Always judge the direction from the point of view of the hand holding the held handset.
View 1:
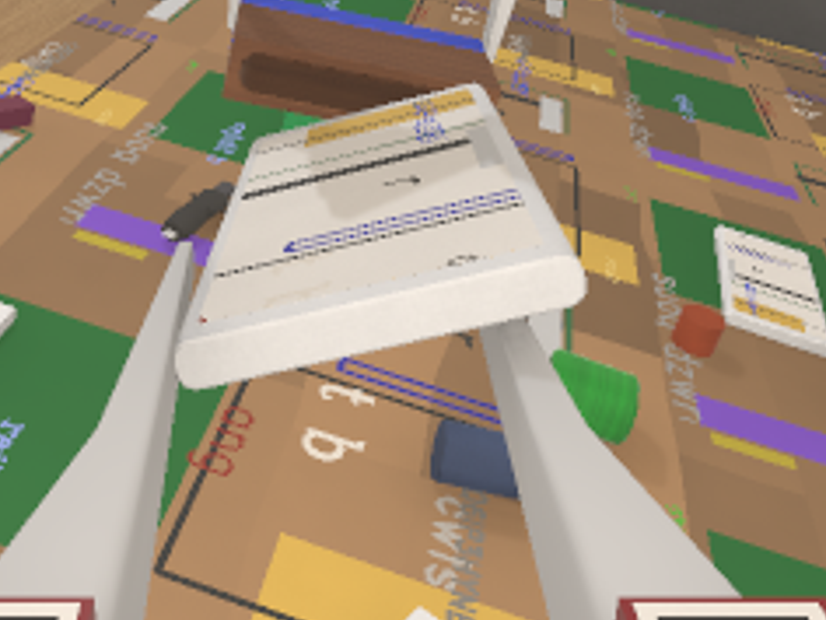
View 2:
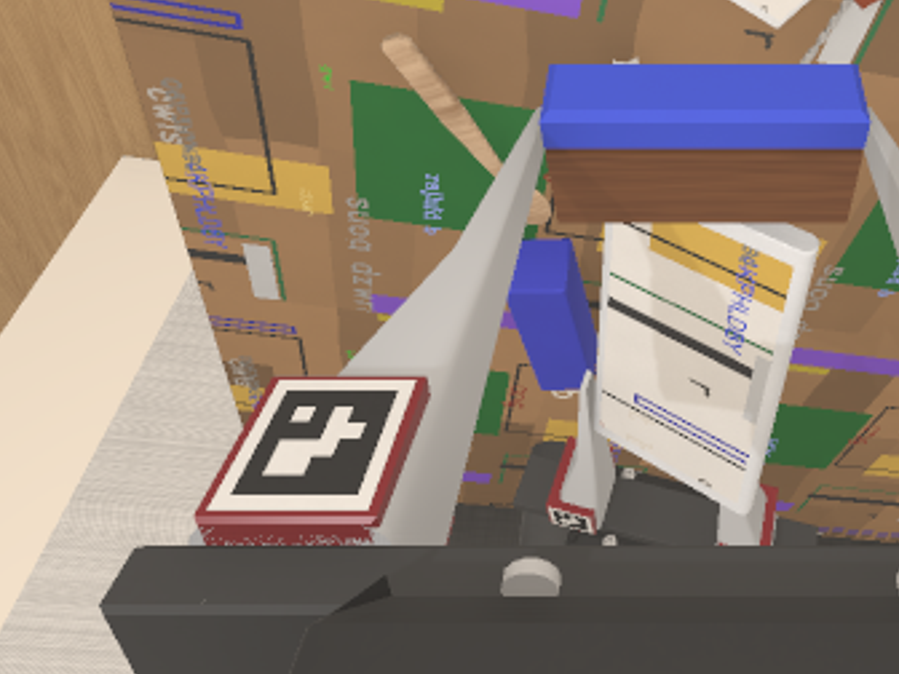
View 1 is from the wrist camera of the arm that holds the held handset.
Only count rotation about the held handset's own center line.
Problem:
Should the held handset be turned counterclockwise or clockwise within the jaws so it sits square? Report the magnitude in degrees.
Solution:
Clockwise, 15°
